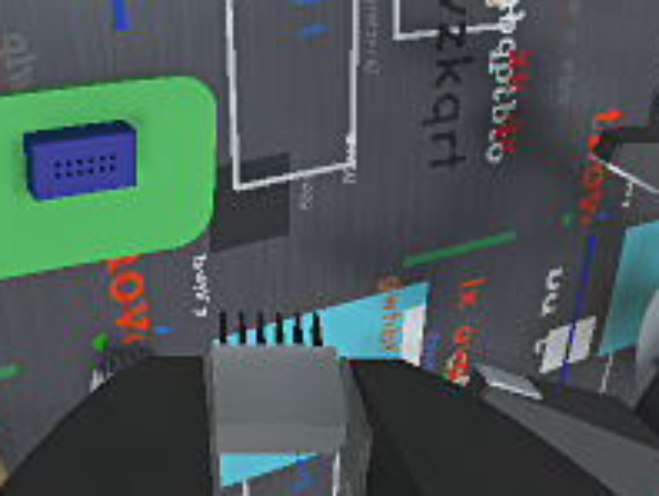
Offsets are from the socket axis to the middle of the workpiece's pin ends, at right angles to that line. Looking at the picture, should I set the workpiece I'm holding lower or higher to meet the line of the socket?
lower
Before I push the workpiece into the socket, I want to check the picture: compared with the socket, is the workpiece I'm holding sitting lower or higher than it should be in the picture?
higher
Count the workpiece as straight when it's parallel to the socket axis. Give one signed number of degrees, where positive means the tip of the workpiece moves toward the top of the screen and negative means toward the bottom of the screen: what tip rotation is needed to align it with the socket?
-9
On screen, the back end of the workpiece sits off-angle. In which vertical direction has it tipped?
Down
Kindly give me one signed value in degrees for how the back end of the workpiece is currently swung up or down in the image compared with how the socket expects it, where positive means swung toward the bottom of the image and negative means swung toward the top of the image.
+9°
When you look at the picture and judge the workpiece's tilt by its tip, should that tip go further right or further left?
The tip should go further left.
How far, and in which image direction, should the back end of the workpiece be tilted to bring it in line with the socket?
22° to the right
